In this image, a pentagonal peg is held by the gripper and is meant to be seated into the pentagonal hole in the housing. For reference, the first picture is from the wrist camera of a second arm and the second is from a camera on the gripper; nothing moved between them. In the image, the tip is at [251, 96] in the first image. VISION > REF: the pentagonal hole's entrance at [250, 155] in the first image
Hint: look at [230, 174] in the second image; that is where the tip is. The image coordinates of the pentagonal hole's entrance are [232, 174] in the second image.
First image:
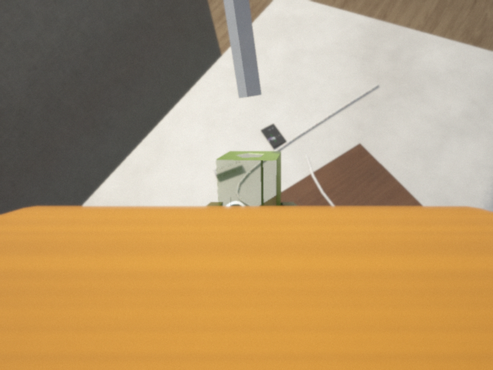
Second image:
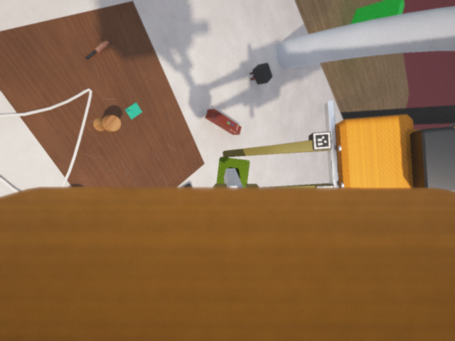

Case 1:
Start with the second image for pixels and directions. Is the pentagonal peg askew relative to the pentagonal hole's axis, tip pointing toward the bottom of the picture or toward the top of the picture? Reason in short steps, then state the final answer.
Tip at [230, 174]
30 mm back along its center line: [232, 181]
If it were straight, that would be at [230, 176]
The difference has a component of 5.2 px toward the bottom of the picture
At about 1.4 px/mm, that's 5.2 / 1.4 = 3.7 mm
Its back end leans asin(3.7 / 30) = 7° that way, so its tip points toward the top of the picture
So: up
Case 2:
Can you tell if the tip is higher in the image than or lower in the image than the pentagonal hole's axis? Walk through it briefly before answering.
Tip at [230, 174], pentagonal hole at [232, 174]
Gap along the axis ≈ 29.4 mm
Pushed straight in, it lands at [231, 173]
Its miss has a component of 1.0 px toward the top of the picture
Scale that way ≈ 1.07 px/mm
Offset = 1.0 / 1.07 = 0.9 mm
So: higher
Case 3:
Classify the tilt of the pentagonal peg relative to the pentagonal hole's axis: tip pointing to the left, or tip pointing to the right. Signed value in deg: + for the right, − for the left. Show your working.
Tip at [230, 174]
30 mm back along its center line: [232, 181]
If it were straight, that would be at [230, 176]
The difference has a component of 2.4 px to the right
At about 1.4 px/mm, that's 2.4 / 1.4 = 1.7 mm
Its back end leans asin(1.7 / 30) = 3° that way, so its tip points to the left
So: -3
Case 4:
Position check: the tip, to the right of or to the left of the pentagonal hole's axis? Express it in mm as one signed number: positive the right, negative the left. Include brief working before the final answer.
Tip at [230, 174], pentagonal hole at [232, 174]
Gap along the axis ≈ 29.4 mm
Pushed straight in, it lands at [231, 173]
Its miss has a component of 1.7 px to the left
Scale that way ≈ 1.07 px/mm
Offset = 1.7 / 1.07 = 1.6 mm
So: -1.6
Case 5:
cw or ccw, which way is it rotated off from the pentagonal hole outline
ccw
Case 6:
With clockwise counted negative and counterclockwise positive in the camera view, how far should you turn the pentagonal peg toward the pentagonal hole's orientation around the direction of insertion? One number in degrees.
-11°
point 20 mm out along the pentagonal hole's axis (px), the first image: [249, 115]
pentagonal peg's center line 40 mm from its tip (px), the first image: [238, 6]
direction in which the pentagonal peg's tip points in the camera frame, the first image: [0.15, 0.94, 0.29]
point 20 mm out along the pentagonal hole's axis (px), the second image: [232, 175]
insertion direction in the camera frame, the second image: [0.00, -0.02, 1.00]
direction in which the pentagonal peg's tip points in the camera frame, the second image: [-0.05, -0.14, 0.99]
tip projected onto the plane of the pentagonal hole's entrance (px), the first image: [252, 154]
